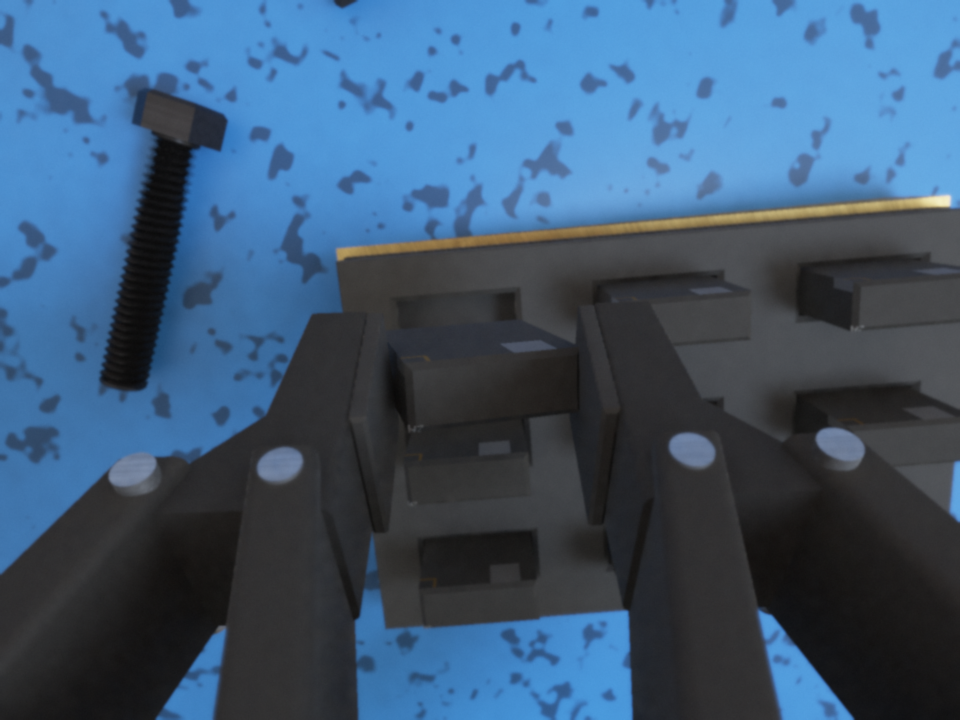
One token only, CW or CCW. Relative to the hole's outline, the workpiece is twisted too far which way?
CW
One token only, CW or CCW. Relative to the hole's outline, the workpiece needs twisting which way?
CCW
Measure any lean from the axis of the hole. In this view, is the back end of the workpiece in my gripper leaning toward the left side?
No
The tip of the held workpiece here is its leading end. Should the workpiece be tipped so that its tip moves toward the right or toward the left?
Its tip should move toward the right.
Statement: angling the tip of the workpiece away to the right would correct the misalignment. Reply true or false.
true
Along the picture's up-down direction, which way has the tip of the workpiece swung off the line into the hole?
Downward
